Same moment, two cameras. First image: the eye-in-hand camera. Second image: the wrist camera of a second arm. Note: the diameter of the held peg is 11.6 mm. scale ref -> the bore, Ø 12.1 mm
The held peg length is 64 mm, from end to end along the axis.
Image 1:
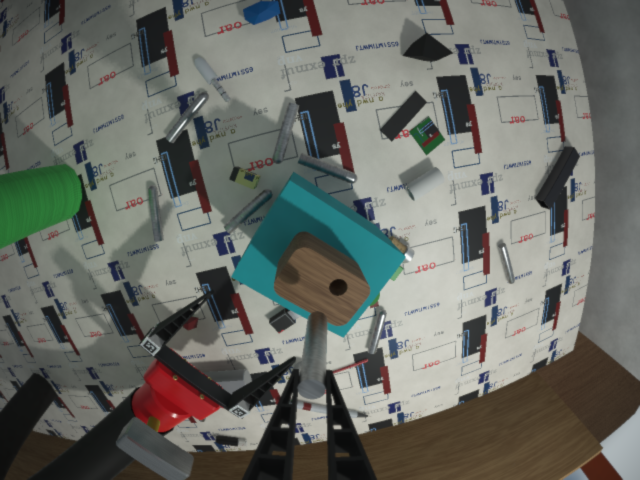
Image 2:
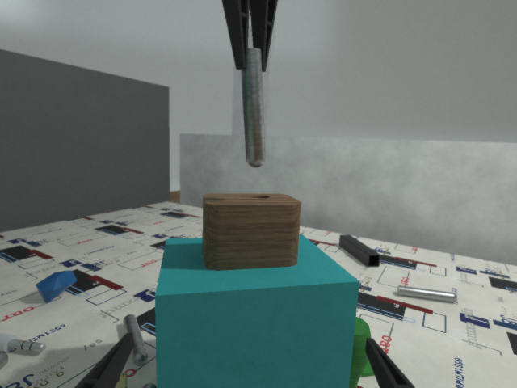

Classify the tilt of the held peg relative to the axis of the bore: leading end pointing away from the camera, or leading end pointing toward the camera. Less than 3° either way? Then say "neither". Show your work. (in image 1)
If it were straight, the held peg would be seen about 31° from end-on
It's seen about 29° from end-on
Its tail end leans 31 - 29 = 2° toward the camera, so its leading end points away from the camera
So: neither

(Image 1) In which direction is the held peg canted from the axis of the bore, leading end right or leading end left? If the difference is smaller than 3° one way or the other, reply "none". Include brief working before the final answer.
Leading end at (317, 316)
50 mm back along its center line: (313, 369)
If it were straight, that would be at (323, 371)
The difference has a component of 9.8 px left
At about 2.22 px/mm, that's 9.8 / 2.22 = 4.4 mm
Its tail end leans asin(4.4 / 50) = 5° that way, so its leading end points right
So: Right

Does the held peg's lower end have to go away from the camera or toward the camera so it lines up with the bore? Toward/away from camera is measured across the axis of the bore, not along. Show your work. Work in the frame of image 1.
Image 1: leading end at (317, 316), bore at (338, 287)
Image 2: leading end at (256, 167), bore at (260, 196)
Let g be the gap along the axis, d the offset away from image 1's camera, and s the offset to the right in image 1
s ≈ -15.7 mm
In image 1 it looks 13.5 mm out along the axis: 0.44 g + 0.89 d + 0.08 s = 13.5
In image 2 it looks 17.0 mm out along the axis: 0.98 g - 0.09 d + 0.15 s = 17.0
Solving: g = 20.3 mm, d = 6.5 mm
So: Toward
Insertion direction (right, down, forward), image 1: [-0.06, -0.28, 0.96]
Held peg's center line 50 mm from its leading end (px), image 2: (251, 77)
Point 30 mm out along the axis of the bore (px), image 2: (262, 150)
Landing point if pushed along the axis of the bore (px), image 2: (255, 201)
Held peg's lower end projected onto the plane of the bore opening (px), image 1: (316, 300)
